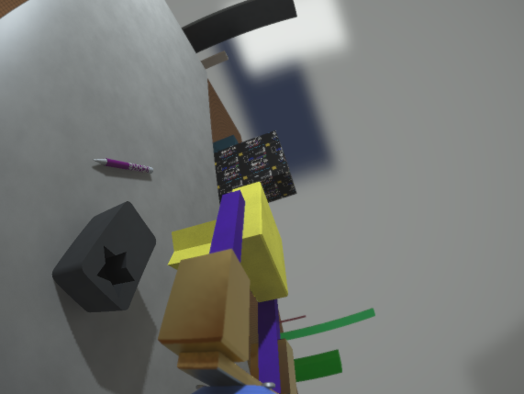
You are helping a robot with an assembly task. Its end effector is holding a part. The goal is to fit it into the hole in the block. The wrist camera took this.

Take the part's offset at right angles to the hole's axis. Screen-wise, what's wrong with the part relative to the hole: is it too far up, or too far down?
It's too far down on the screen.
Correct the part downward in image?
No
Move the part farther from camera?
No
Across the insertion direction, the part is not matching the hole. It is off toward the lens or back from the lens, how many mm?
Back from the lens, 6 mm.
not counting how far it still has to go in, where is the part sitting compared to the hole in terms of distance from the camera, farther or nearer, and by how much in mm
farther, 6 mm
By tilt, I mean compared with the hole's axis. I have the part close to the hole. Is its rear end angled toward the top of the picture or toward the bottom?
Bottom
